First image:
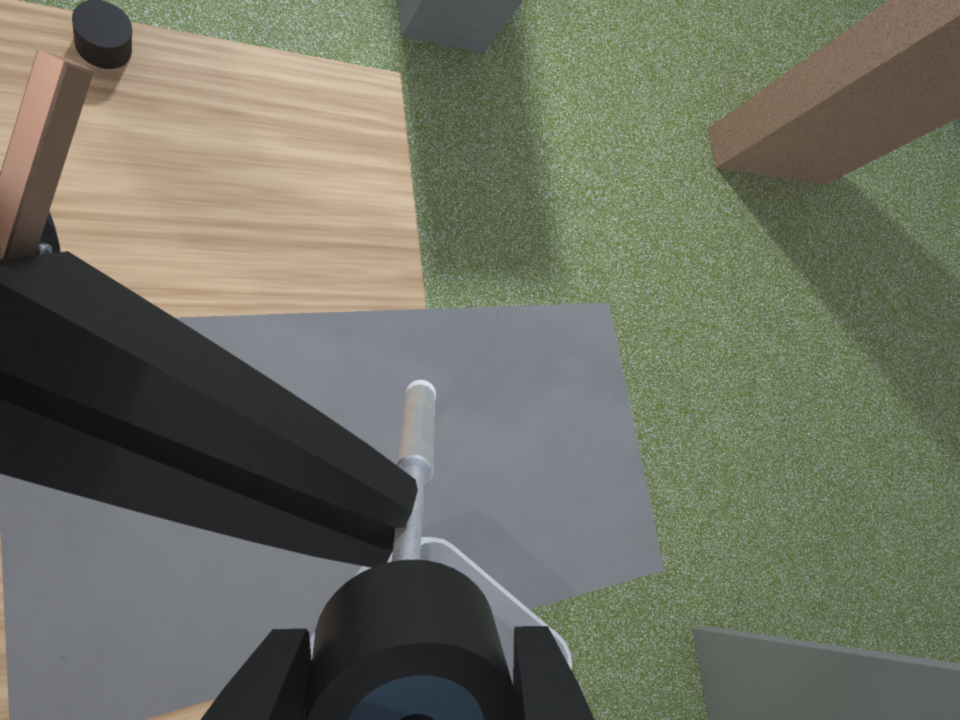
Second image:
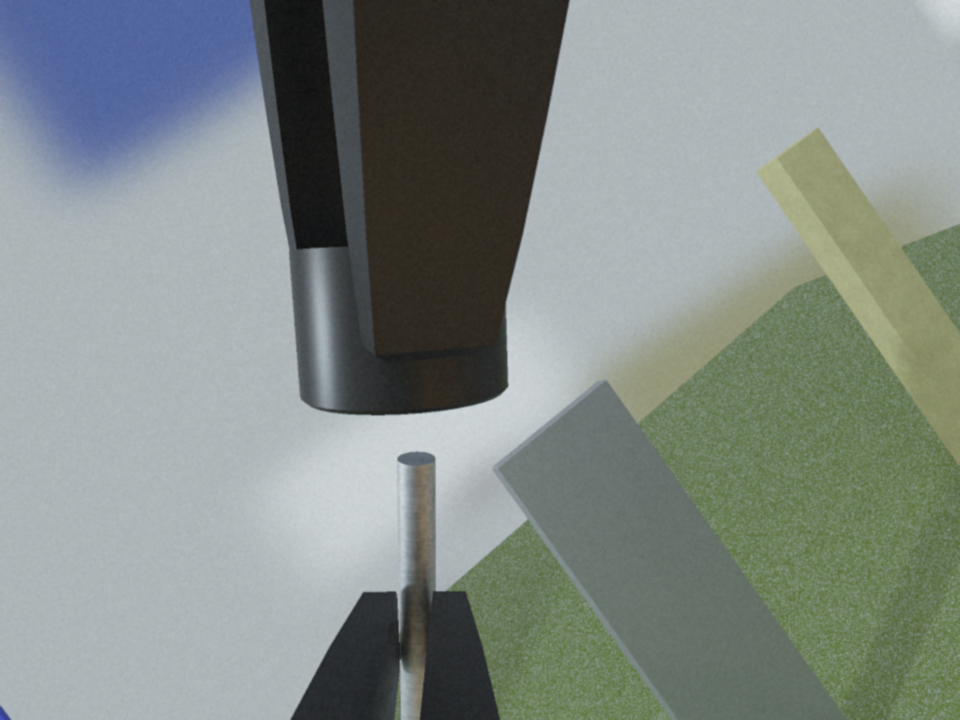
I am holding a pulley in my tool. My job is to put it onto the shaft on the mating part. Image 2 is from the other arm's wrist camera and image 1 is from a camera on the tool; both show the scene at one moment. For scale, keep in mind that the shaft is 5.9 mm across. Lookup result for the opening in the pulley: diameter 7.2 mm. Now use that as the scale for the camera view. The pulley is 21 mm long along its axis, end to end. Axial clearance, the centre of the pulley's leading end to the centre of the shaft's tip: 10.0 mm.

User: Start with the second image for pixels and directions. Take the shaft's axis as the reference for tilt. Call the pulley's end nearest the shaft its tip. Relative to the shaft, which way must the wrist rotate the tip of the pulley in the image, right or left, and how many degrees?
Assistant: Left, 2 degrees

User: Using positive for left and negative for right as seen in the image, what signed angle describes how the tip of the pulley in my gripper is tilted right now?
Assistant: -2°

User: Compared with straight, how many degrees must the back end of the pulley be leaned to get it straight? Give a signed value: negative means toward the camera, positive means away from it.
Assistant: -6°
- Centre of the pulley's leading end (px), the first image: (405, 635)

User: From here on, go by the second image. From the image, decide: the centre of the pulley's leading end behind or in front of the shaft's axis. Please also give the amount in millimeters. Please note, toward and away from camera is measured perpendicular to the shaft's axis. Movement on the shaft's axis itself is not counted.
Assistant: 0.8 mm behind

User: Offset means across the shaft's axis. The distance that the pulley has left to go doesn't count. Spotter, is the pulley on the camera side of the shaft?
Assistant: No
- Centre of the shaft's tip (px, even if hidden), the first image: (401, 604)
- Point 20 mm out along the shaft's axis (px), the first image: (394, 683)
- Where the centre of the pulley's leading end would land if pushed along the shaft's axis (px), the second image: (407, 456)
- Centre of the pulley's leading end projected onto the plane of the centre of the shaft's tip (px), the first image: (408, 599)

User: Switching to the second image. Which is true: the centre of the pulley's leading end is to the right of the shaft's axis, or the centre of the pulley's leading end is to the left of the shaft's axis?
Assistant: Left
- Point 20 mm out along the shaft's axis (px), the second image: (415, 328)
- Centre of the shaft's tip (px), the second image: (416, 458)
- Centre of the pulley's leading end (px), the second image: (406, 393)
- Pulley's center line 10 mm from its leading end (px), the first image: (409, 677)

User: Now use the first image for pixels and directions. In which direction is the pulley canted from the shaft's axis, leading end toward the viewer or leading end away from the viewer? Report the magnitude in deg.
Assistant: 1 deg away
